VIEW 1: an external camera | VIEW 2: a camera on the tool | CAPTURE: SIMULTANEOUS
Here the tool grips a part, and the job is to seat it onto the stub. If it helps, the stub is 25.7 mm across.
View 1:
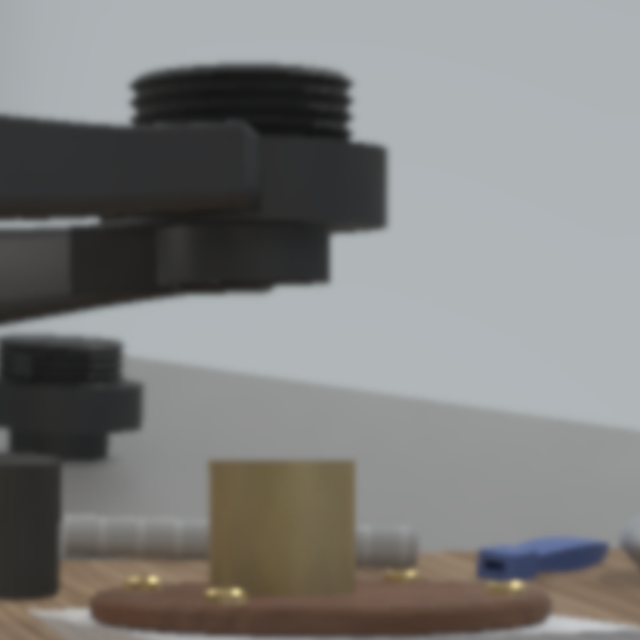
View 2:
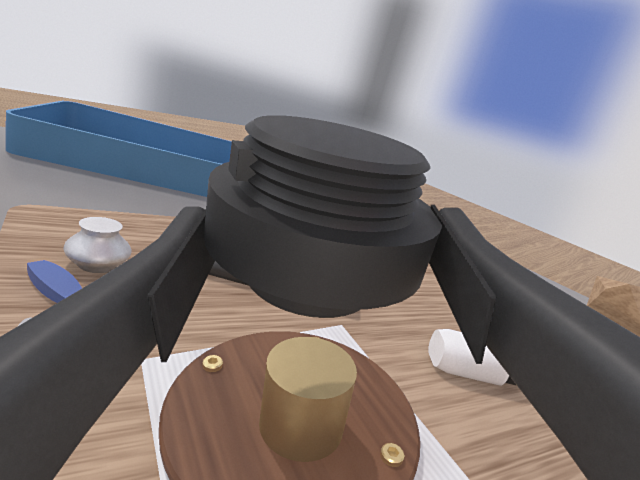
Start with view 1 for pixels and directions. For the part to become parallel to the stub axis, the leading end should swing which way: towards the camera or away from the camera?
Towards
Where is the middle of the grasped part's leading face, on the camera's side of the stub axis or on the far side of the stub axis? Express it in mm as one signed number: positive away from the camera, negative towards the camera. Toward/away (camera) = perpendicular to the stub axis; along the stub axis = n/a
5.6
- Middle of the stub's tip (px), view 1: (281, 460)
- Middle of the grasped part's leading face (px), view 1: (244, 284)
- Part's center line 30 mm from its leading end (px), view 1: (241, 106)
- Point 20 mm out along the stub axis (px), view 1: (281, 343)
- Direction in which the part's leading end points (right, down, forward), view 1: [0.01, 0.98, 0.19]
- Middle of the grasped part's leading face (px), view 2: (308, 280)
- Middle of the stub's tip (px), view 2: (312, 365)
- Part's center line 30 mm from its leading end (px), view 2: (335, 159)
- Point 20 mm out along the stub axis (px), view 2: (322, 305)
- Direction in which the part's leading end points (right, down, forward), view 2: [-0.20, 0.89, 0.40]
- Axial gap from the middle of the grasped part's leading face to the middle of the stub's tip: 30.5 mm
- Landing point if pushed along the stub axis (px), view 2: (292, 379)
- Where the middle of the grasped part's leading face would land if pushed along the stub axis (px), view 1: (245, 460)
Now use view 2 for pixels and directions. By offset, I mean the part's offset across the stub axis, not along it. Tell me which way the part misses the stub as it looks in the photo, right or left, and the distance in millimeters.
Left, 4.6 millimeters
